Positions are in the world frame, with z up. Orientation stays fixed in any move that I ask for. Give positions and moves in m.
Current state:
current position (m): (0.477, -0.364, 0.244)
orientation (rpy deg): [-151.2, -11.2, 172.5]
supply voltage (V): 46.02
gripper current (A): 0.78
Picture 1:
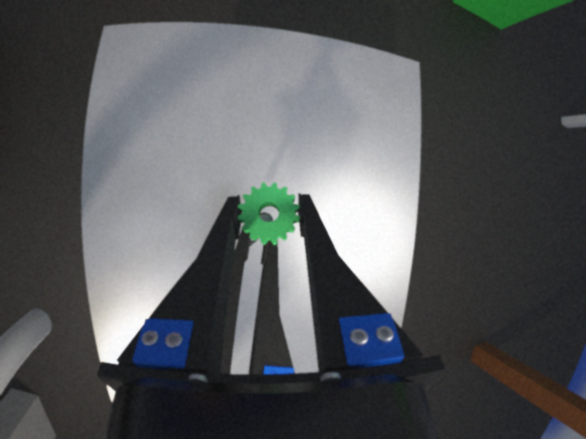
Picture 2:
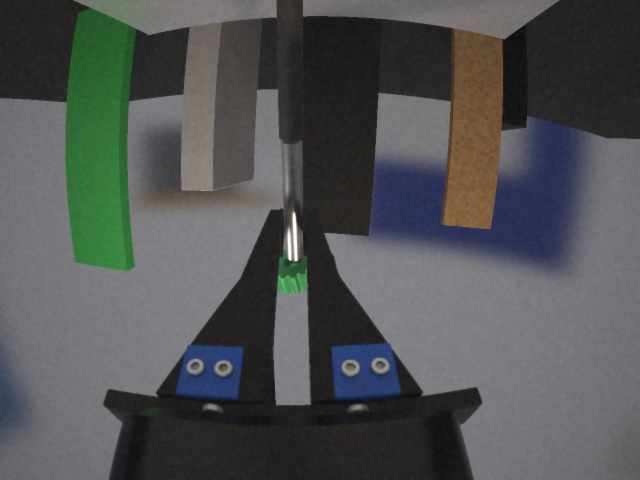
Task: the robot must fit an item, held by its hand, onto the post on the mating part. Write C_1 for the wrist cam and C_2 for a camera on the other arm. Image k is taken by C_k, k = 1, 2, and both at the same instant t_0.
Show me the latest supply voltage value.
46.02 V
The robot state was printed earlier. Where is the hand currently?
(0.477, -0.364, 0.244)
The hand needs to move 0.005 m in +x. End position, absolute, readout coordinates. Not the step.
(0.482, -0.364, 0.244)
